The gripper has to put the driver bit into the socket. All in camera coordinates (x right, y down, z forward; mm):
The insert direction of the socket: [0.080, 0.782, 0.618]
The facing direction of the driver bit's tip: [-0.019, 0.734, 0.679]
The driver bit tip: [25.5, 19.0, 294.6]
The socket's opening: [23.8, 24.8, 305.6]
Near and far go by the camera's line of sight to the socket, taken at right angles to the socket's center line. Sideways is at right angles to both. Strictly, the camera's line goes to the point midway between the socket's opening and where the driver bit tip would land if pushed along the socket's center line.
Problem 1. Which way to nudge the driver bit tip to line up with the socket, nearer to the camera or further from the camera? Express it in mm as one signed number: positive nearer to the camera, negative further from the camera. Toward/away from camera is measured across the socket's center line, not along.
-5
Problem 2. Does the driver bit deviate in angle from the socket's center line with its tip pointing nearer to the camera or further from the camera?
further
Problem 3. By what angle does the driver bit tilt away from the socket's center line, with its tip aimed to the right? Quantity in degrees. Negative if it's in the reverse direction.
-6
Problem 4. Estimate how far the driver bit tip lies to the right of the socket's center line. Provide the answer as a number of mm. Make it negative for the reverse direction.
3
